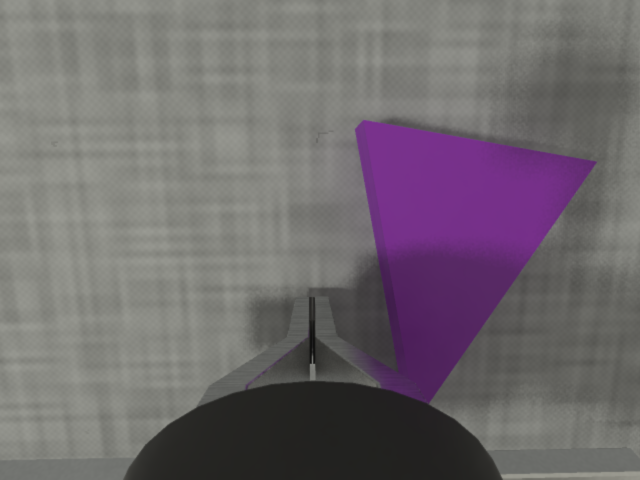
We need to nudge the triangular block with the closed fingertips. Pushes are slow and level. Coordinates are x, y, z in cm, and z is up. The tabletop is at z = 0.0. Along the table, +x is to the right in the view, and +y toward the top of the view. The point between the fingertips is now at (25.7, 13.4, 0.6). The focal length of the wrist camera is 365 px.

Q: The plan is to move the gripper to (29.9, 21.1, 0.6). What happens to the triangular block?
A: It slides, and turns clockwise by about 25° (seen from above).

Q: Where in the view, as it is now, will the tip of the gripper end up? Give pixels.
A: (431, 106)

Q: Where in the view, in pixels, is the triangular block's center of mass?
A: (445, 237)

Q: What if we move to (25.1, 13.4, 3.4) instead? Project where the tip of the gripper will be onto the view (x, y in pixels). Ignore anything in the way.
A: (293, 353)
